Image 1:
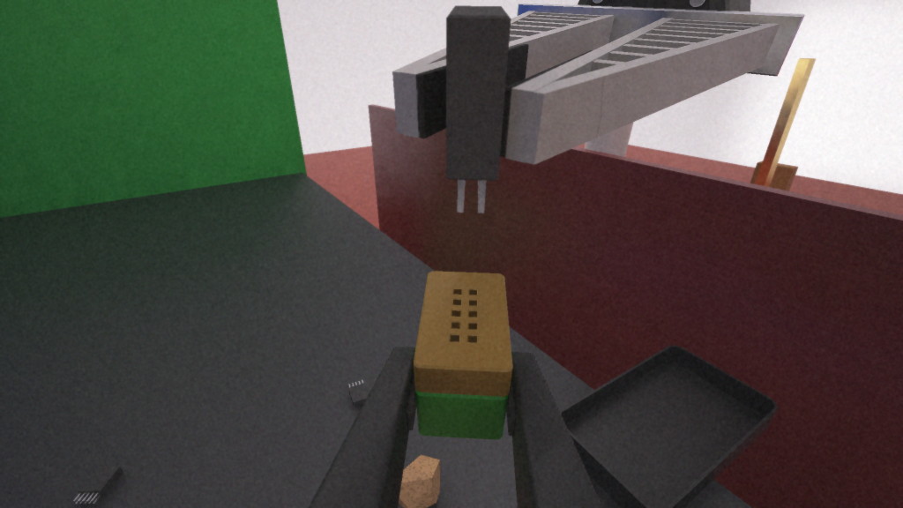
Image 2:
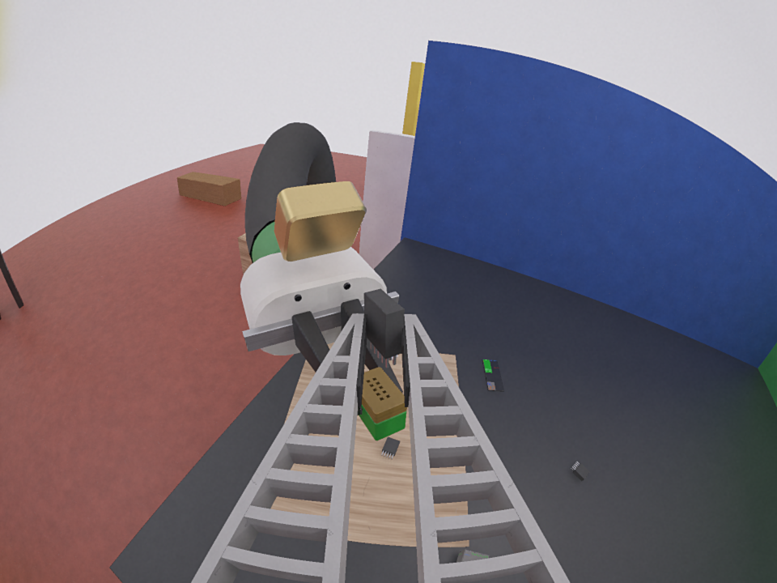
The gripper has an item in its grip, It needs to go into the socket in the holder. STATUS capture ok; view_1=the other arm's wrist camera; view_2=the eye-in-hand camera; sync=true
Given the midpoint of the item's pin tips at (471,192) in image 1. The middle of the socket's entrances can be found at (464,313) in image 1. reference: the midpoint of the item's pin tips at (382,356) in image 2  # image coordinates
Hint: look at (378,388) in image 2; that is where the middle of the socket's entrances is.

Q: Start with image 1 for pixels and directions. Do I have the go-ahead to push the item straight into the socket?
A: Not yet. Shift the item 5.3 mm toward the viewer. Then push it straight in.
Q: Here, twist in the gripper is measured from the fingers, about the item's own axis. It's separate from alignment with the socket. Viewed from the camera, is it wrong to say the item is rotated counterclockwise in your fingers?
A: No
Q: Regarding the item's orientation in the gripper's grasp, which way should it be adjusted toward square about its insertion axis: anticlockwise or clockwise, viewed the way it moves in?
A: Clockwise
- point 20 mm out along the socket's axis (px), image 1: (467,232)
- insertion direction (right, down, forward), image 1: [-0.01, 0.82, 0.58]
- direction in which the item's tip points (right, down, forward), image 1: [-0.01, 0.82, 0.58]
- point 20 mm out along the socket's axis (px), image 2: (377,358)
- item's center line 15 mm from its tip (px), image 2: (383,328)
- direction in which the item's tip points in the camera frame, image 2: [-0.02, 0.88, 0.48]
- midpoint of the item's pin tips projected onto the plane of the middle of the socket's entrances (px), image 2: (382,395)
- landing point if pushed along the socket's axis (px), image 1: (467,296)
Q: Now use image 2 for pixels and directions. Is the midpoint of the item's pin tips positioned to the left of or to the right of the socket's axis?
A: right
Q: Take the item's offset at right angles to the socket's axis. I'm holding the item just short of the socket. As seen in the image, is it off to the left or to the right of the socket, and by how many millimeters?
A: To the right, 2.2 mm
